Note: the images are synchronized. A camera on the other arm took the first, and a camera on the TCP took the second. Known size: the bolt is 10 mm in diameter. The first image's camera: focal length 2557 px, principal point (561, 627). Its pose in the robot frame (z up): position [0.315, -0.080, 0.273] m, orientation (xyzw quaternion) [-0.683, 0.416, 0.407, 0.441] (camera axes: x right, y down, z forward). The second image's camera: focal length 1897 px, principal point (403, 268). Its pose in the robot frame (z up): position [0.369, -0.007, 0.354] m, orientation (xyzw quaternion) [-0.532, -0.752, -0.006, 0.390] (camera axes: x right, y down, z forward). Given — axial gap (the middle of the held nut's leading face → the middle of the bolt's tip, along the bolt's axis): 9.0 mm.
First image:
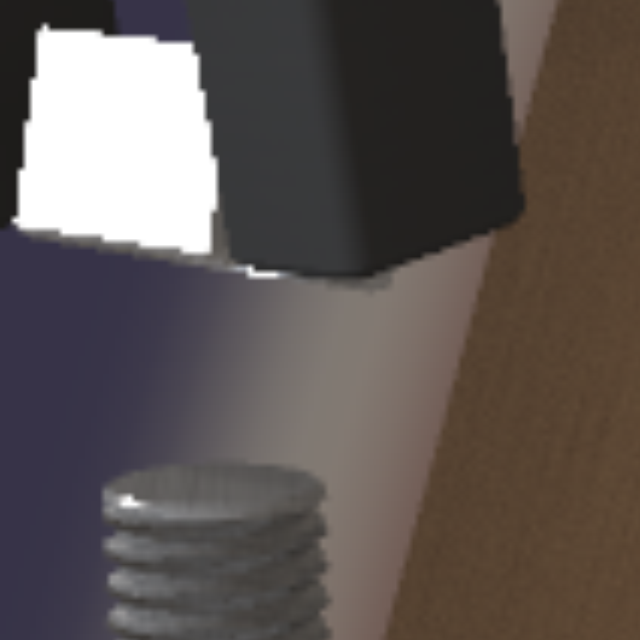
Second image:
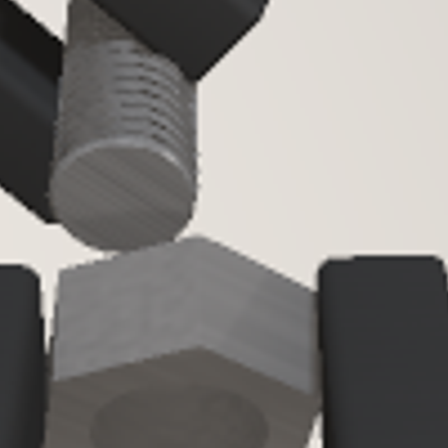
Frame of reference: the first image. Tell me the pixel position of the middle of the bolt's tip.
(214, 483)
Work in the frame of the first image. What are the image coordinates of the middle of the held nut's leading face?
(204, 263)
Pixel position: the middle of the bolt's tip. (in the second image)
(123, 200)
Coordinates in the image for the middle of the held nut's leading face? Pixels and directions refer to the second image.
(180, 321)
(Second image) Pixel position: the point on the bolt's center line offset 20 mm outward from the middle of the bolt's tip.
(111, 409)
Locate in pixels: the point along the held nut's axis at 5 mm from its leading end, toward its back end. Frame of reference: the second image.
(180, 386)
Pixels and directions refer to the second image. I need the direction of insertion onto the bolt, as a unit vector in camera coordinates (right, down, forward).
[-0.08, -0.63, 0.77]
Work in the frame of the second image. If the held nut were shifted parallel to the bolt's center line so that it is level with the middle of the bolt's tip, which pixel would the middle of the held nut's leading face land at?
(182, 234)
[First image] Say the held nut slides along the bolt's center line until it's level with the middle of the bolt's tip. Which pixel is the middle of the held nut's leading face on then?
(211, 462)
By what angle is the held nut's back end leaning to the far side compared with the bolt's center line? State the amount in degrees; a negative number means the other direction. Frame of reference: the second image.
+12.6
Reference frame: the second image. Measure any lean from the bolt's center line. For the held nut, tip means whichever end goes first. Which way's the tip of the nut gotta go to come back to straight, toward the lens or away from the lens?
Away
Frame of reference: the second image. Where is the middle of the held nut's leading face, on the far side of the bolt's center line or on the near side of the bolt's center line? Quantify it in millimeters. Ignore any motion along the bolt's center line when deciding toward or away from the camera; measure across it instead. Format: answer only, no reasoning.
2.6 mm to the far side
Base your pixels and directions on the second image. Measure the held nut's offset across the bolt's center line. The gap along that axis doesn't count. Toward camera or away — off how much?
2.6 mm away from the camera.
